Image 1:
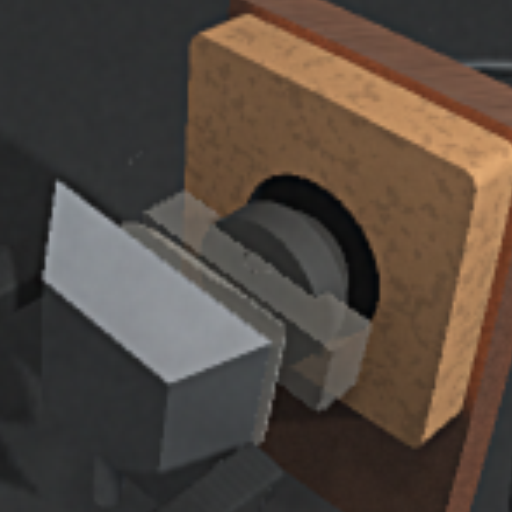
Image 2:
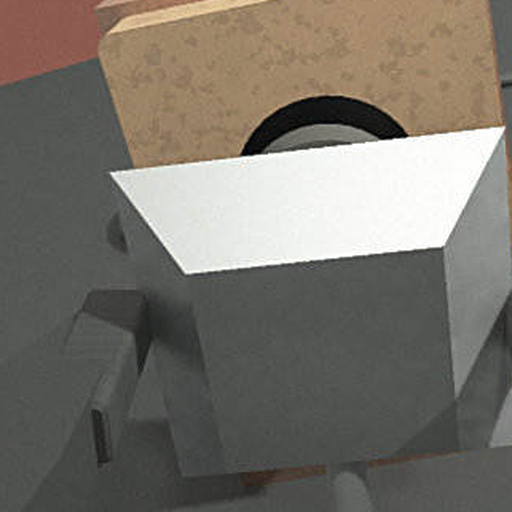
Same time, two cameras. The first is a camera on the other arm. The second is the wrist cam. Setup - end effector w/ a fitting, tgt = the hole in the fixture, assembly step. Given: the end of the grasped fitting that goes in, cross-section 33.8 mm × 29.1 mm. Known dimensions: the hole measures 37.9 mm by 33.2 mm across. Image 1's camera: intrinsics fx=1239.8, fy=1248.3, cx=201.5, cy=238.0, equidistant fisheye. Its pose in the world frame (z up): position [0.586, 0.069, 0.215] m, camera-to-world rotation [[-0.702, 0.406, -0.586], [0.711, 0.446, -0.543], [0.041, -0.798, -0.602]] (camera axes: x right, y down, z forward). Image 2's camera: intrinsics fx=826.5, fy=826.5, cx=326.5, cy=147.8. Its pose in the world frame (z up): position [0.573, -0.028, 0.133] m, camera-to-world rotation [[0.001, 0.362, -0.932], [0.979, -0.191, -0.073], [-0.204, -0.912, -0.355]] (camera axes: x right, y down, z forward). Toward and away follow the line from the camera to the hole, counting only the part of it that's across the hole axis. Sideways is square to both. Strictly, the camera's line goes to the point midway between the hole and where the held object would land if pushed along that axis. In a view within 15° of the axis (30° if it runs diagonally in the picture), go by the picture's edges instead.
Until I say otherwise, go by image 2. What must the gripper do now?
Twist the fitting 5 deg anticlockwise, as seen from its back end. Then slide it straight in.
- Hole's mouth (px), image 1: (309, 257)
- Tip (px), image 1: (306, 260)
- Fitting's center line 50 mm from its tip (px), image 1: (105, 389)
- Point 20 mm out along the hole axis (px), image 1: (235, 305)
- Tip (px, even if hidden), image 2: (328, 189)
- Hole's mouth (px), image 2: (329, 185)
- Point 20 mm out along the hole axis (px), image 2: (329, 237)
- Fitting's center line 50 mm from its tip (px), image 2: (329, 359)
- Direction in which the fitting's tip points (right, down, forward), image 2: [0.00, -0.36, 0.93]
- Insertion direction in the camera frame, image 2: [0.00, -0.36, 0.93]
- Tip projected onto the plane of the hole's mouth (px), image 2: (328, 189)
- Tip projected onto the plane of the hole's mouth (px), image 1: (307, 260)
